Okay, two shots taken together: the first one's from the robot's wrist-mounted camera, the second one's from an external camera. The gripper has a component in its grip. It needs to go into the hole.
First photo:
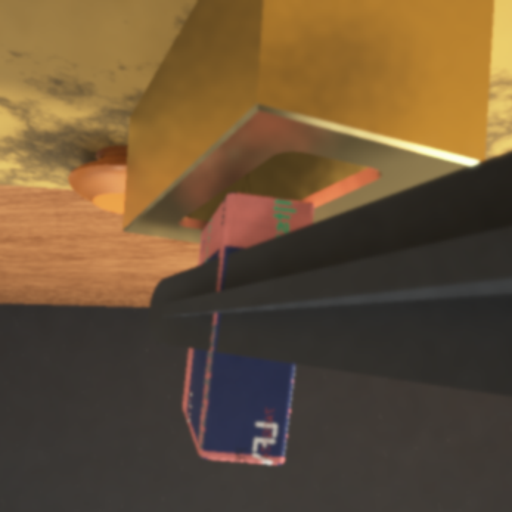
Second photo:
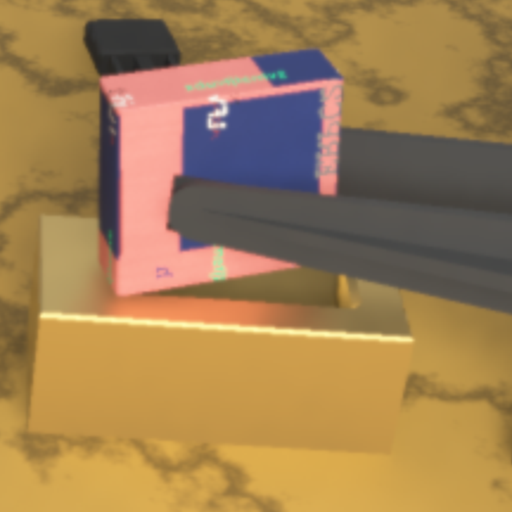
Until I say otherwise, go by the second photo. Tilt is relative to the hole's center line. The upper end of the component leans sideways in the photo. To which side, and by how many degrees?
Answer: Left, 5.6°
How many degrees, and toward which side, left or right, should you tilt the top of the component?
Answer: 5.6 degrees, right
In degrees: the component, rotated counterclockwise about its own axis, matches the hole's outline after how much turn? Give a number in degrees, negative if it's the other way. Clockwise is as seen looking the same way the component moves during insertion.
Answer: -14.8
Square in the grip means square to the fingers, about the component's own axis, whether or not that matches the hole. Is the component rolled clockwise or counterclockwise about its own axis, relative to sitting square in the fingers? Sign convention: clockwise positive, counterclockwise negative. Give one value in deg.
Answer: -25.2
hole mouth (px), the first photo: (261, 203)
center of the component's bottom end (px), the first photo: (247, 220)
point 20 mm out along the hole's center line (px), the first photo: (256, 289)
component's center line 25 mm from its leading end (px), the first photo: (235, 324)
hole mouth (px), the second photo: (234, 274)
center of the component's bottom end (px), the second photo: (215, 260)
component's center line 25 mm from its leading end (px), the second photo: (218, 174)
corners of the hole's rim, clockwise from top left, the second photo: (117, 245), (344, 261), (355, 304), (120, 288)
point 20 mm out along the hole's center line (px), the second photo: (245, 206)
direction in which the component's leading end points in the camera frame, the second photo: [0.00, 0.89, 0.46]
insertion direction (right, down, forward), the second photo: [-0.10, 0.88, 0.47]
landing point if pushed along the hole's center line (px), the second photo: (213, 270)
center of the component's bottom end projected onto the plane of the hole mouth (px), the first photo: (247, 208)
